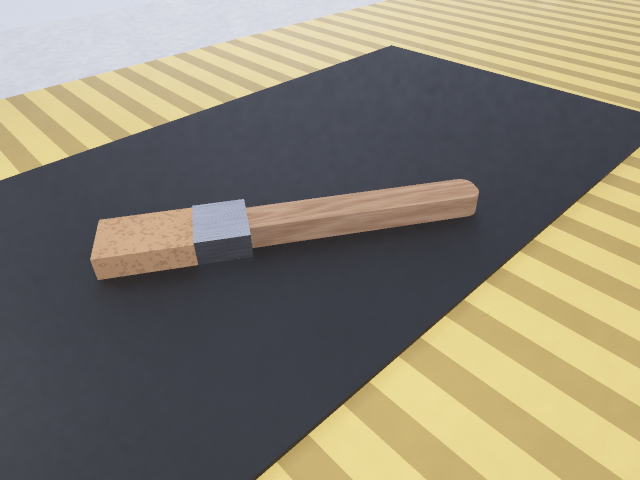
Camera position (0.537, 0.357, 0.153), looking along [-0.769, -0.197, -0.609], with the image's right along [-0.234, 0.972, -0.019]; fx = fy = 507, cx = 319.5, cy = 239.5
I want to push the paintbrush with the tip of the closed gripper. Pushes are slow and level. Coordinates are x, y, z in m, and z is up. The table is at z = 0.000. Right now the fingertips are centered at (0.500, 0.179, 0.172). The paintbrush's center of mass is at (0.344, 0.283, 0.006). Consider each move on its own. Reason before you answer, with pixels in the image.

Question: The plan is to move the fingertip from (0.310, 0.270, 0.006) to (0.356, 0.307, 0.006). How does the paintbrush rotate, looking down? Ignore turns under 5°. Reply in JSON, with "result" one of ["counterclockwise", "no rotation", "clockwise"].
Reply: Center of mass: (272, 224)
Path: (269, 186) to (311, 245)
Looking along the push, its line passes 0.011 m left of the center of mass.
Pushing on the left turns it clockwise.
Answer: {"result": "clockwise"}

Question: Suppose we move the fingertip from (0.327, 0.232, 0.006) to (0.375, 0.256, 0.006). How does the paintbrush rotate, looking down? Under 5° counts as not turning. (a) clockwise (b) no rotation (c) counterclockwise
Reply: Center of mass: (272, 224)
Path: (192, 194) to (194, 255)
Looking along the push, its line passes 0.038 m right of the center of mass.
Pushing on the right turns it counterclockwise.
Answer: c
